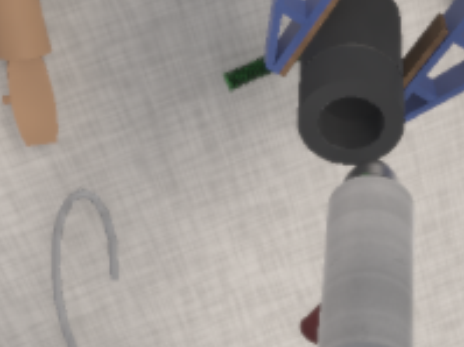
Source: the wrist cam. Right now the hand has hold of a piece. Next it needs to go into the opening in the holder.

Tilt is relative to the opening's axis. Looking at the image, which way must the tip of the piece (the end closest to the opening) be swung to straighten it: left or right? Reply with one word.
left

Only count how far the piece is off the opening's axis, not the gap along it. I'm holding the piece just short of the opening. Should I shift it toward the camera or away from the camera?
I should shift it toward the camera.

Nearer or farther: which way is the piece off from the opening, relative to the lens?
Farther

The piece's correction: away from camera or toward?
Toward the camera.

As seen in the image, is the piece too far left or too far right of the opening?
Too far right

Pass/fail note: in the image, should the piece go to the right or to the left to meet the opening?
To the left

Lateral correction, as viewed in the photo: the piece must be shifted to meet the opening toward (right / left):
Left
